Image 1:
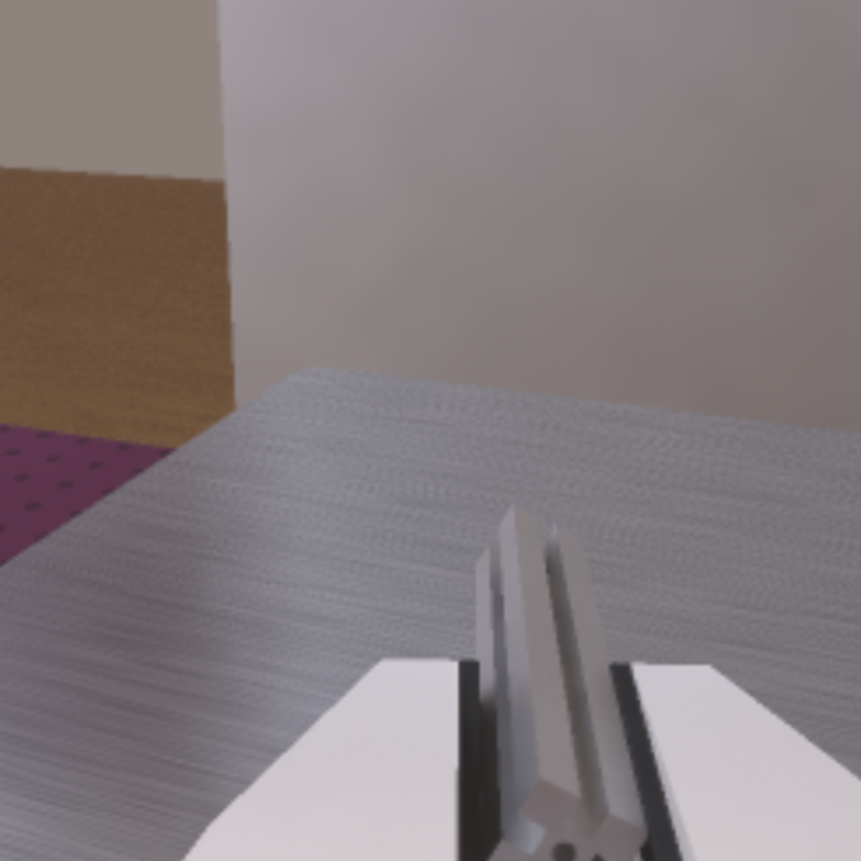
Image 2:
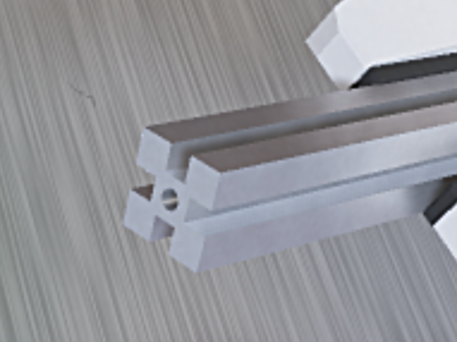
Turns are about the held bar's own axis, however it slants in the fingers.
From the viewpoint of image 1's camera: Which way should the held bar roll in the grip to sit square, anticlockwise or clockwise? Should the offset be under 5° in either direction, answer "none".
Anticlockwise
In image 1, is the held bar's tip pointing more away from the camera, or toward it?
Away
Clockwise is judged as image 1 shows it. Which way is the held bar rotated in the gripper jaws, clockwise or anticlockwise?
Clockwise
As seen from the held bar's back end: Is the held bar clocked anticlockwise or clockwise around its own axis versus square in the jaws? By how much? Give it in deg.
28° clockwise
